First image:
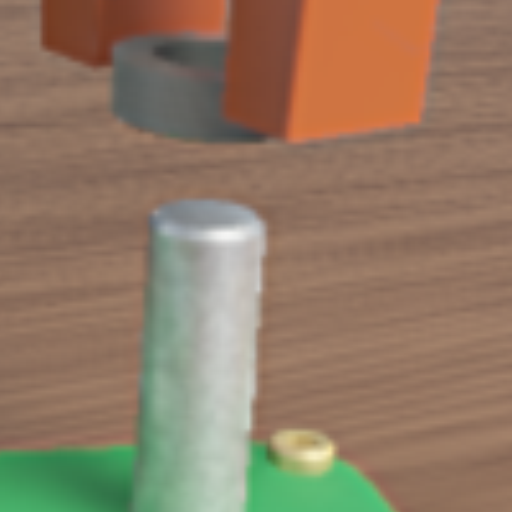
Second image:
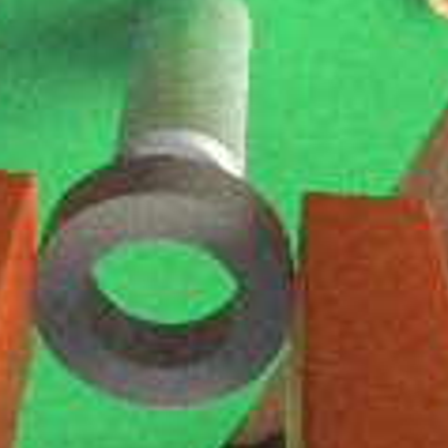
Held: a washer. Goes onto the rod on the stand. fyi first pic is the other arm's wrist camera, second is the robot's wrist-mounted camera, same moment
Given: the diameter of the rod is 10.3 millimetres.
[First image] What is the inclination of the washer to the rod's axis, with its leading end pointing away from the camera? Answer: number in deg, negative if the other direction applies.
0
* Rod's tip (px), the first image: (207, 214)
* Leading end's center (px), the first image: (211, 116)
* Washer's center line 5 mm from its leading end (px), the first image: (215, 60)
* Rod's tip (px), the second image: (174, 193)
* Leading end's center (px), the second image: (166, 261)
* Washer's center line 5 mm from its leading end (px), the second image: (161, 301)
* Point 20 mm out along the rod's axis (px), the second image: (155, 350)
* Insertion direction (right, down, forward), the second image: [0.00, -0.31, 0.95]
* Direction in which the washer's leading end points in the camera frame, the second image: [0.01, -0.31, 0.95]
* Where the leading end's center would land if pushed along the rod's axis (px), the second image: (174, 195)
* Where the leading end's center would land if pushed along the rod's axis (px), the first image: (205, 215)
